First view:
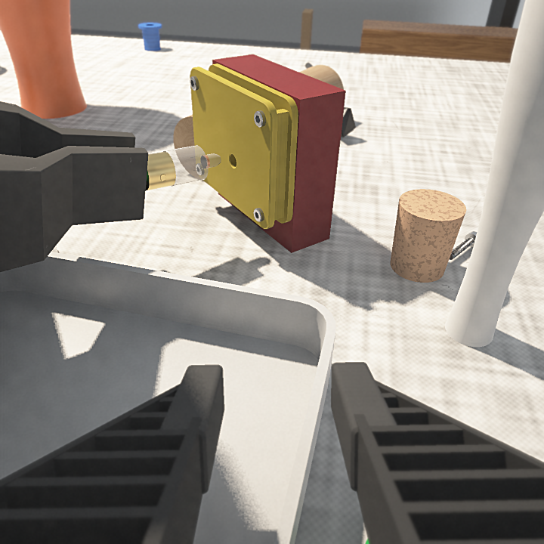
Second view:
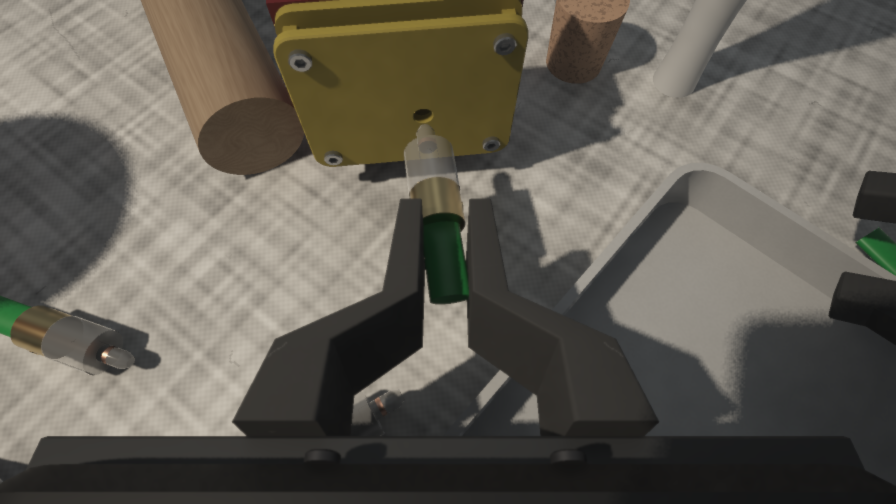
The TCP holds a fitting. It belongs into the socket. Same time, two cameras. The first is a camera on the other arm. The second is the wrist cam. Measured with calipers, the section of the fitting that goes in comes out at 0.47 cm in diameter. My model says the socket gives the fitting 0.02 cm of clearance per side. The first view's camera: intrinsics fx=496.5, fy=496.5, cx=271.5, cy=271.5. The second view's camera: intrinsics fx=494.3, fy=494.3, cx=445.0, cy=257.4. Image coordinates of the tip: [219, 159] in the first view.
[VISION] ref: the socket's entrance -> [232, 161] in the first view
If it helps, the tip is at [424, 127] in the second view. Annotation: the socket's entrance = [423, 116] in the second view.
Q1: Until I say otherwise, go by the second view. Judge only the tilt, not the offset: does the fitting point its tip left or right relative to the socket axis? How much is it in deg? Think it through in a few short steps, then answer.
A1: Tip at [424, 127]
30 mm back along its center line: [439, 226]
If it were straight, that would be at [436, 231]
The difference has a component of 3.4 px right
At about 4.4 px/mm, that's 3.4 / 4.4 = 0.8 mm
Its back end leans asin(0.8 / 30) = 2° that way, so its tip points left
=> Left, 2°

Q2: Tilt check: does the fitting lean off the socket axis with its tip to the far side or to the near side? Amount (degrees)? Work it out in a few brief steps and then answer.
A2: If it were straight, the fitting would be seen about 50° from end-on
It's seen about 47° from end-on
Its back end leans 50 - 47 = 3° to the near side, so its tip points to the far side
=> Far side, 3°

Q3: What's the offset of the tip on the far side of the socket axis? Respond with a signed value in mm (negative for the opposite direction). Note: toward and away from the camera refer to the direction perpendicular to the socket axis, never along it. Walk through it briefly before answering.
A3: The second view: tip at [424, 127], socket at [423, 116]
The first view: tip at [219, 159], socket at [232, 161]
Let g be the gap along the axis, d the offset away from the second view's camera, and s the offset to the right in the second view
s ≈ 0.1 mm
In the second view it looks 2.9 mm out along the axis: 0.76 g + 0.66 d = 2.9
In the first view it looks -1.8 mm across the axis (down is positive): 0.91 d + 0.42 s = -1.8
Solving: g = 5.6 mm, d = -2.0 mm
=> -2.0
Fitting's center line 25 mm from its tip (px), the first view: [155, 171]
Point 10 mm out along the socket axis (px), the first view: [208, 166]
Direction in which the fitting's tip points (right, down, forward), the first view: [0.81, -0.28, 0.52]
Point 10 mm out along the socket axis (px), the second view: [426, 146]
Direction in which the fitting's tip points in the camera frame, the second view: [-0.13, -0.87, 0.47]
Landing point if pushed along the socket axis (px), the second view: [422, 110]
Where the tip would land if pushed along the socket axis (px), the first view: [232, 155]
